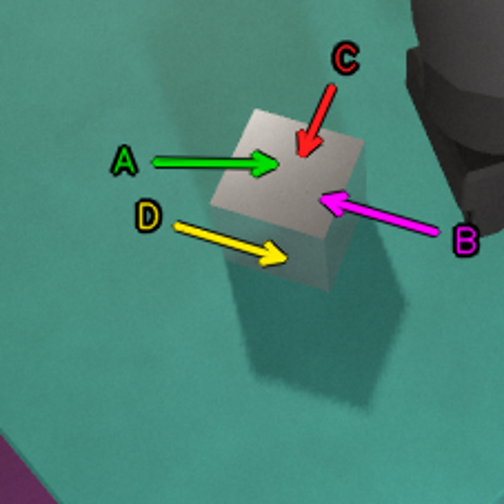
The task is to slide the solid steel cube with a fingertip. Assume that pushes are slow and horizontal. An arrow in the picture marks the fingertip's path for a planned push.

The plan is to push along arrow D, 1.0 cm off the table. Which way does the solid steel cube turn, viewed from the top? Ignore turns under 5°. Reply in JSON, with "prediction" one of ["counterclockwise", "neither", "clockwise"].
{"prediction": "counterclockwise"}
